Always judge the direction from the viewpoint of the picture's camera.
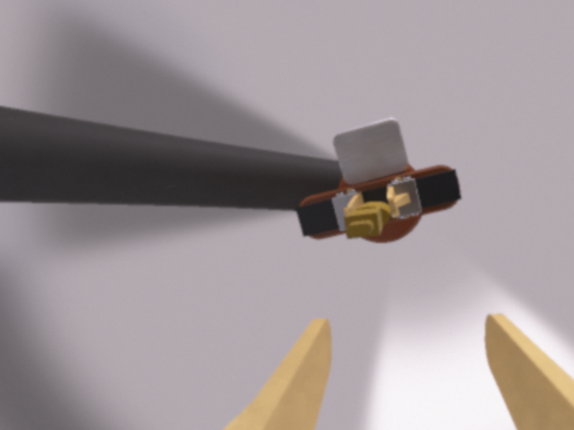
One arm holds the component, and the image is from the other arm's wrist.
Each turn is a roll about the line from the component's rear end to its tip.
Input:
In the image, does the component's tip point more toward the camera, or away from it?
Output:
toward
